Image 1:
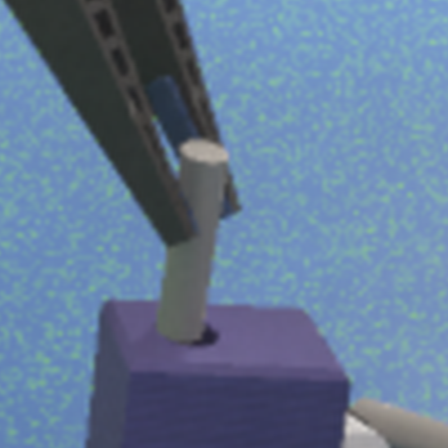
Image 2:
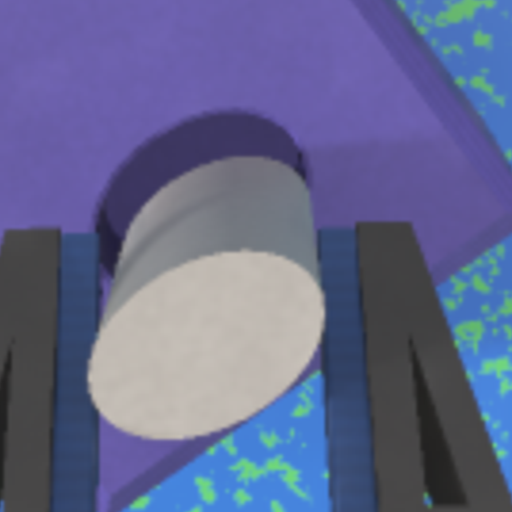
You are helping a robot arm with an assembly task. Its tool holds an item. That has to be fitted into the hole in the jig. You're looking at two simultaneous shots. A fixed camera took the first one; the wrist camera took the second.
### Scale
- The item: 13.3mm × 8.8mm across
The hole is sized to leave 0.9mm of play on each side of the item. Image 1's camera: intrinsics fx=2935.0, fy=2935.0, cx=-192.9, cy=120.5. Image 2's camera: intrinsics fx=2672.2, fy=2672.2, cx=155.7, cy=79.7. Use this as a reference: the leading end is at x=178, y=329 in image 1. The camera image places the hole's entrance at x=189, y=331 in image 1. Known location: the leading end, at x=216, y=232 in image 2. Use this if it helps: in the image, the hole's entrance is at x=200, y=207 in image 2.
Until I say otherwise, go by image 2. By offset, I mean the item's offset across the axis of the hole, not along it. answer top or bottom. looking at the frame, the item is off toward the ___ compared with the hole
bottom
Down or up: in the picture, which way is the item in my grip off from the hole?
down
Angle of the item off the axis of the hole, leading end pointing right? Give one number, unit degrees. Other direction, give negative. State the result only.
1
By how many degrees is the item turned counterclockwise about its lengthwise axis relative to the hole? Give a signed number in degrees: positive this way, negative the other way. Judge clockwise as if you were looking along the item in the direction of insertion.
-7
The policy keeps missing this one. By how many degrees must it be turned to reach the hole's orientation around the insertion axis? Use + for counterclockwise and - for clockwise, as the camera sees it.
7°
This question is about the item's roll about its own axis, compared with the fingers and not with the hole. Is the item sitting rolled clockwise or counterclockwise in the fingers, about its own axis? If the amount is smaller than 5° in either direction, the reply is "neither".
counterclockwise
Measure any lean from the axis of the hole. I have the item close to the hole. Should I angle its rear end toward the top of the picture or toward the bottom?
Bottom
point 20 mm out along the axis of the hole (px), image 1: x=200, y=230
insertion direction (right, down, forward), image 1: [-0.07, 0.96, 0.28]
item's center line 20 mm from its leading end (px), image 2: x=211, y=290
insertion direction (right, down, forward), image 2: [0.03, -0.14, 0.99]
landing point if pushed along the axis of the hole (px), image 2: x=216, y=231
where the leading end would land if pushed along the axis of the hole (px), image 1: x=178, y=331
